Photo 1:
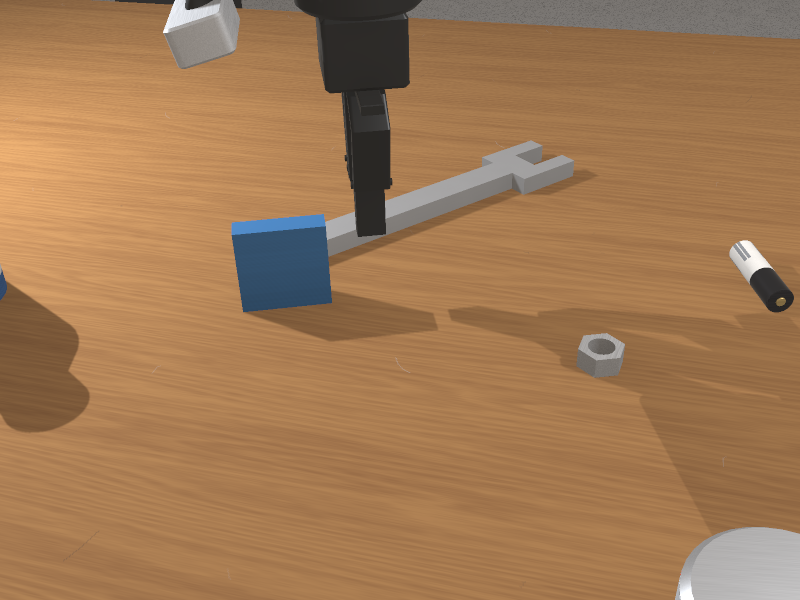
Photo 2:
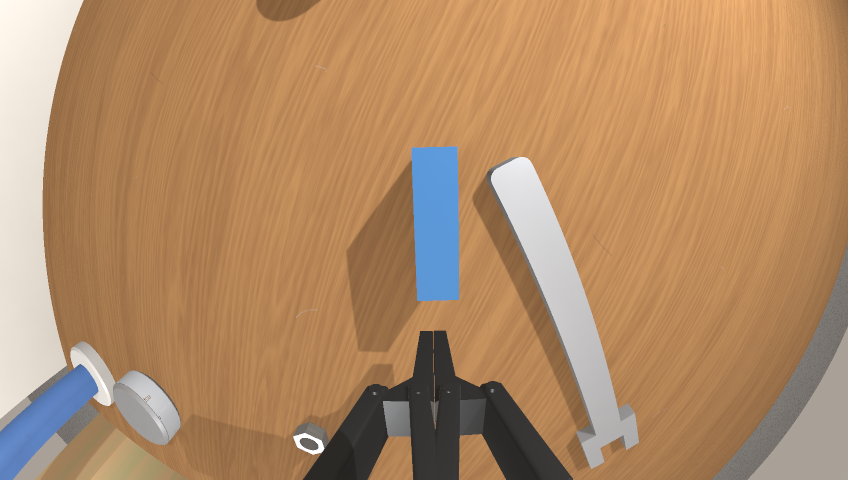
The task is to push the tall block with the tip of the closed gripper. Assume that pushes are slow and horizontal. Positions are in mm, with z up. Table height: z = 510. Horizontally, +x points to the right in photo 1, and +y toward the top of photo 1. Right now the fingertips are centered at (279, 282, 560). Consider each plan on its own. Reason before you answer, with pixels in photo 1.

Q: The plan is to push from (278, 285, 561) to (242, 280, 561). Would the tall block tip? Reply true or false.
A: Center of mass: (283, 263)
Path: (370, 227) to (316, 232)
The push is 51 mm up, and the edge of the base is 31 mm past the center of mass.
Tipping takes table friction over about 0.6, and most tables have less.
Answer: false

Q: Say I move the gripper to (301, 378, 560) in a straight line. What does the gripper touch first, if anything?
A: Path of the gripper's tip: (370, 231) to (403, 168)
Height above the table: 50 mm to 50 mm
Nothing is in the way.
Answer: Nothing
